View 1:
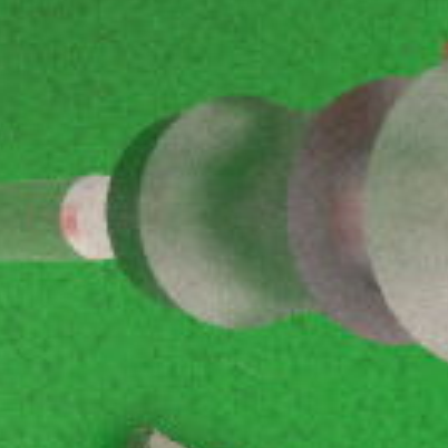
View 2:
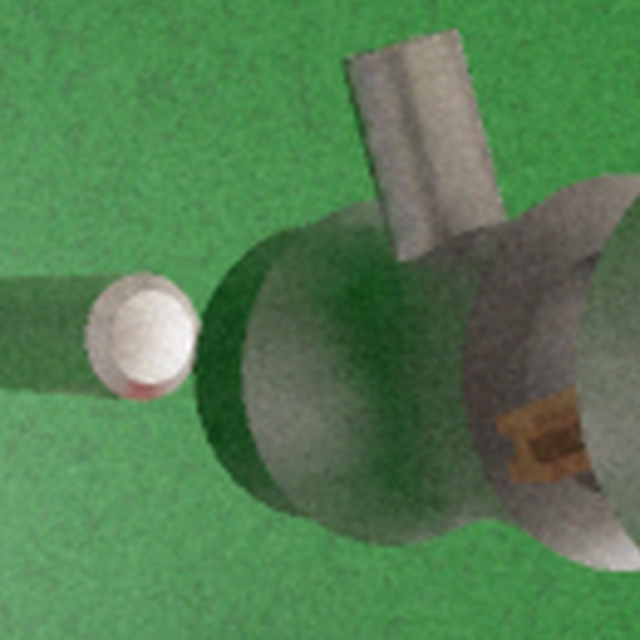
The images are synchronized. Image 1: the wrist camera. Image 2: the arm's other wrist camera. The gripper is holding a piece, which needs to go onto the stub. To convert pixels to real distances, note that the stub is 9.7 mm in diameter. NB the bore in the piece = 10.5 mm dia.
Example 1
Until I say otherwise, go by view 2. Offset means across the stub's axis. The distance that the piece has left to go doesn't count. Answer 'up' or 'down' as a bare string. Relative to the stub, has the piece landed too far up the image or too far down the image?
down
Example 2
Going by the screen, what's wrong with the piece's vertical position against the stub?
It's low
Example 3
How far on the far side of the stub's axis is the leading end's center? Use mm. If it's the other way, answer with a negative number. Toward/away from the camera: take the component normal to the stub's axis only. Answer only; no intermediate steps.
+1.0
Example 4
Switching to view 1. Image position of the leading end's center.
(193, 212)
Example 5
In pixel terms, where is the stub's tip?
(104, 216)
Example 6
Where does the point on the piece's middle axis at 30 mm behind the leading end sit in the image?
(371, 211)
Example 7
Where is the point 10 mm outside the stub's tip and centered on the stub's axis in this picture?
(147, 214)
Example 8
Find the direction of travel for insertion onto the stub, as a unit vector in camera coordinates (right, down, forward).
[-0.41, 0.03, 0.91]
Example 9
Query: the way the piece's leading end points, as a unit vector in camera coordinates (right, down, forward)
[-0.43, 0.01, 0.90]
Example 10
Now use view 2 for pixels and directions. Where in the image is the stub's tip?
(151, 337)
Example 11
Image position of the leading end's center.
(321, 371)
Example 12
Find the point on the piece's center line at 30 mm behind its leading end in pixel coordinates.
(585, 372)
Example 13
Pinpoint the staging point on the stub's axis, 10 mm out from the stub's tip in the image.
(213, 339)
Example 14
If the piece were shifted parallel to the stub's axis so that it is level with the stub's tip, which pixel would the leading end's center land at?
(162, 364)
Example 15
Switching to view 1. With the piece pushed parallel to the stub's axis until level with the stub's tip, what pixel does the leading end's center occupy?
(86, 217)
